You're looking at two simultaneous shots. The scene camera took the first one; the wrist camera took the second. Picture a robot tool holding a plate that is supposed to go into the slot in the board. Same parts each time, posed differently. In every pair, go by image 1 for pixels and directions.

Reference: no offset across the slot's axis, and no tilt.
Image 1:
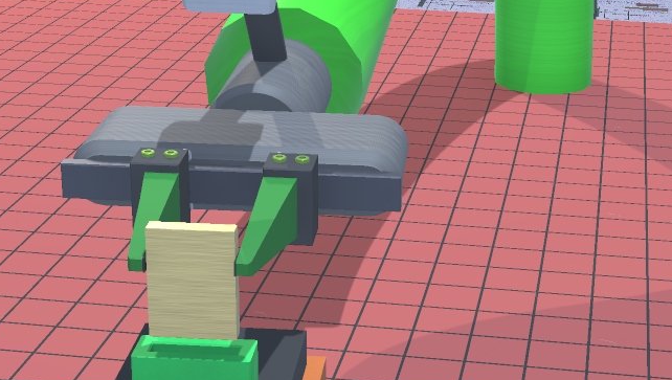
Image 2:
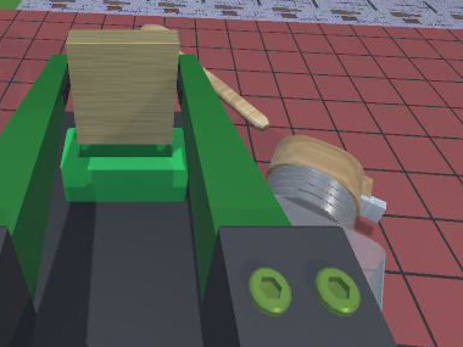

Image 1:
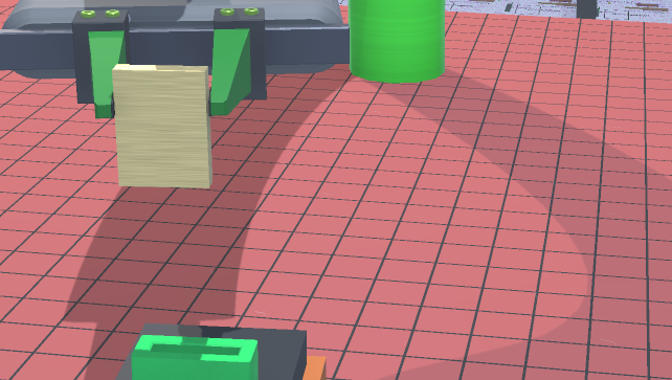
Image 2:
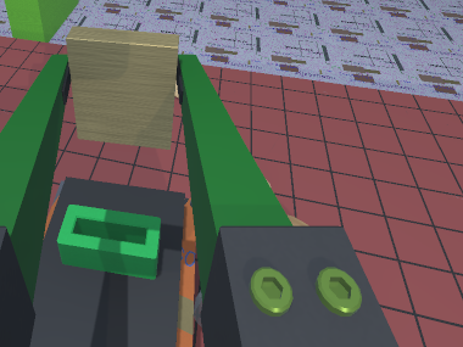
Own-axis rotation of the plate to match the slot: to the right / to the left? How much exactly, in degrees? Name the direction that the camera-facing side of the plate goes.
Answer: left, 0.8°

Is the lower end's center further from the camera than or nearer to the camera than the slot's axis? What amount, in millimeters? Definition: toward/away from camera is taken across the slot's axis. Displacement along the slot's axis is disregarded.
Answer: further, 2.6 mm

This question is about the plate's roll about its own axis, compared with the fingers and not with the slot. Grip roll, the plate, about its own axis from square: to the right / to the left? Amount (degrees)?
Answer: left, 8.5°

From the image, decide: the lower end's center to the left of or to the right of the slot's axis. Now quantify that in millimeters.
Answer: left, 7.3 mm

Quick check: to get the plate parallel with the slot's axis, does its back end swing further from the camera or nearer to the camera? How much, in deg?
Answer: nearer, 0.1°
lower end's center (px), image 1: (166, 184)
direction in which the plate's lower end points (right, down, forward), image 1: [-0.01, 0.95, 0.32]
